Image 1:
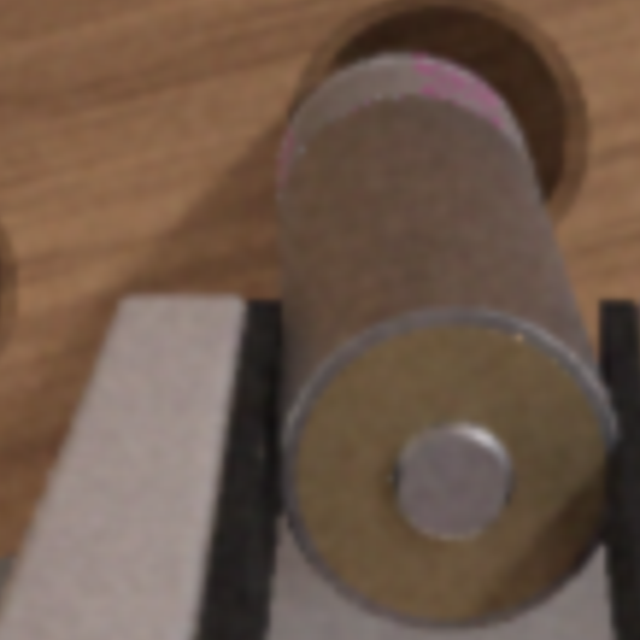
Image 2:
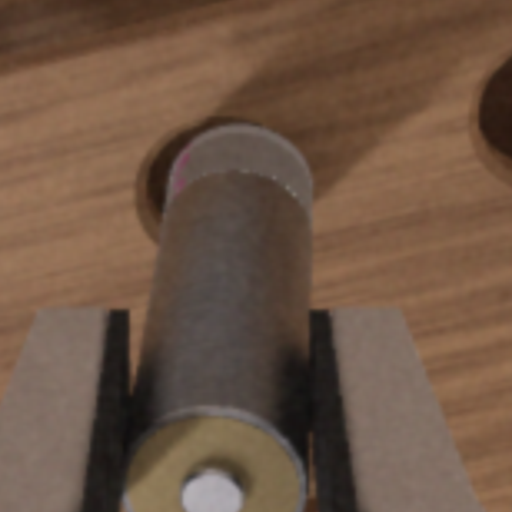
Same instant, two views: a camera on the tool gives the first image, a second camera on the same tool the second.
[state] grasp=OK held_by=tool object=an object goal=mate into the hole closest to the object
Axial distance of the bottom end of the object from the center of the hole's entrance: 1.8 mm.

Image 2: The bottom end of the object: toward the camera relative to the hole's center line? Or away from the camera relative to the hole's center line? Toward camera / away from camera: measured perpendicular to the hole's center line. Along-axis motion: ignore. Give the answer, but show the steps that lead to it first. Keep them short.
Image 2: leading end at (241, 188), hole at (220, 195)
Image 1: leading end at (402, 176), hole at (438, 139)
Let g be the gap along the axis, d the offset away from image 2's camera, and s the offset to the right in image 2
s ≈ 2.1 mm
In image 2 it looks -0.7 mm out along the axis: 0.44 g + 0.9 d - 0.01 s = -0.7
In image 1 it looks 2.1 mm out along the axis: 0.25 g - 0.97 d + 0.02 s = 2.1
Solving: g = 1.8 mm, d = -1.6 mm
So: toward
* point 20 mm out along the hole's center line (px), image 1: (437, 236)
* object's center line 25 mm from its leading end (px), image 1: (423, 301)
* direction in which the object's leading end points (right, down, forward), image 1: [-0.05, -0.25, 0.97]
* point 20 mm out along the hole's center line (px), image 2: (220, 292)
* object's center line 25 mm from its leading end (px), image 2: (229, 316)
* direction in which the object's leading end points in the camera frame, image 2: [0.05, -0.48, 0.88]
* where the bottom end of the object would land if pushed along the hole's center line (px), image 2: (240, 180)
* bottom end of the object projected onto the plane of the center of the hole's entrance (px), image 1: (402, 168)
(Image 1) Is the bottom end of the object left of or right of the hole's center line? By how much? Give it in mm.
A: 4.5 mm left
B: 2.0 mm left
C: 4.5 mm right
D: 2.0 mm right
B
